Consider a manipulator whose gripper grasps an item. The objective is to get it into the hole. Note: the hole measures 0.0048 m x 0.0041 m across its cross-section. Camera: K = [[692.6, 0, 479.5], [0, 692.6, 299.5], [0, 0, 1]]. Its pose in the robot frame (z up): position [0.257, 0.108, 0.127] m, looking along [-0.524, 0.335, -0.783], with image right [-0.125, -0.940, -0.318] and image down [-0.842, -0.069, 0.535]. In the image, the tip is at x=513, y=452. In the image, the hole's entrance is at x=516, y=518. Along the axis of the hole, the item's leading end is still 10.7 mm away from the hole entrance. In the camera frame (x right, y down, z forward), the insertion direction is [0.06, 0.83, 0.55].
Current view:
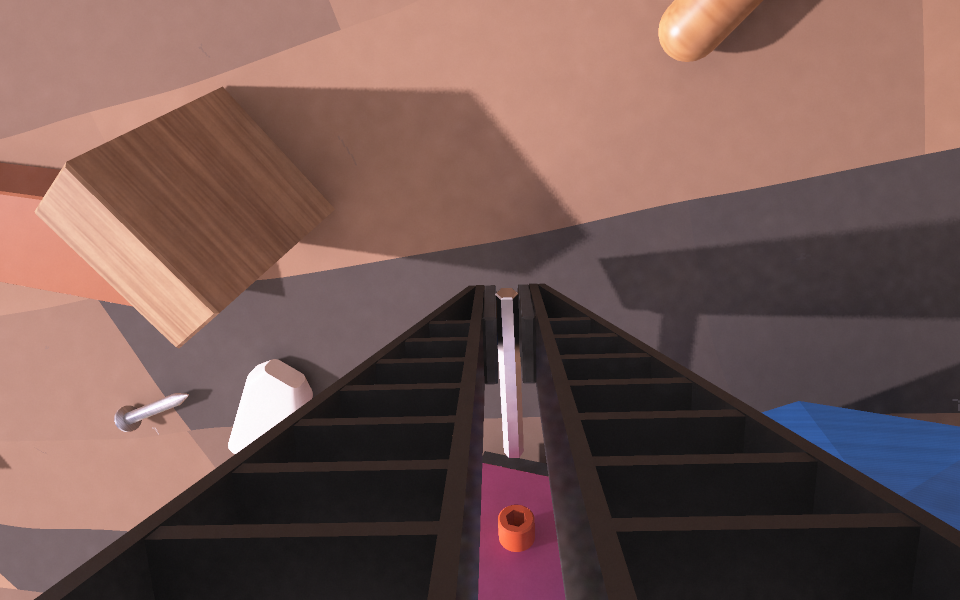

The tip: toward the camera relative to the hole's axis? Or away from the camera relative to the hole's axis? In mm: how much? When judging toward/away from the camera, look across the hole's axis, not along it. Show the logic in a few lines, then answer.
Tip at x=513, y=452, hole at x=516, y=518
Gap along the axis ≈ 10.7 mm
Pushed straight in, it lands at x=515, y=485
Its miss has a component of 32.4 px away from the camera
Scale that way ≈ 3.51 px/mm
Offset = 32.4 / 3.51 = 9.2 mm
=> 9.2 mm away
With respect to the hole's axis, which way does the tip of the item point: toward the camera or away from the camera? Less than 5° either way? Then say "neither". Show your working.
Tip at x=513, y=452
30 mm back along its center line: x=508, y=345
If it were straight, that would be at x=509, y=344
The difference has a component of 0.9 px toward the camera
At about 3.04 px/mm, that's 0.9 / 3.04 = 0.3 mm
Its rear end leans asin(0.3 / 30) = 1° that way, so its tip points away from the camera
=> neither
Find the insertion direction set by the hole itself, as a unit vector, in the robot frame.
[-1.00, 0.07, 0.00]
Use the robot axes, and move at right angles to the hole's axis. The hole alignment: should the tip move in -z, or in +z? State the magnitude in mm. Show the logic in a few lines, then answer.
Move right ≈ -0.1 mm, along [-0.07, -0.95, -0.31]
Move away from the camera ≈ -9.2 mm, along [0.02, 0.31, -0.95]
z: -0.1 × -0.31 + -9.2 × -0.95 = 8.8 mm
=> 8.8 mm +z
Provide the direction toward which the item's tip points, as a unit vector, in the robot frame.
[-1.00, 0.07, -0.01]
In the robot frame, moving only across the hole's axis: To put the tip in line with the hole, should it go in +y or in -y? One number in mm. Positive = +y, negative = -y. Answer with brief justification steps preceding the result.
Move right ≈ -0.1 mm, along [-0.07, -0.95, -0.31]
Move away from the camera ≈ -9.2 mm, along [0.02, 0.31, -0.95]
y: -0.1 × -0.95 + -9.2 × 0.31 = -2.8 mm
=> -2.8
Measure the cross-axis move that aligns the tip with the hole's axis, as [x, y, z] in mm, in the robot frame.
[-0.2, -2.7, 8.8]
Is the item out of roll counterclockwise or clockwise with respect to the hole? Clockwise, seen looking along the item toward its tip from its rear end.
counterclockwise
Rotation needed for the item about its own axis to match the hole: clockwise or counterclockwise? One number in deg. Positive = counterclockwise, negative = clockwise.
-18
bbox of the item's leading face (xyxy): [504, 446, 523, 459]
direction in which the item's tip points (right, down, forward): [0.06, 0.83, 0.56]
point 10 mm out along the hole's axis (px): x=514, y=486
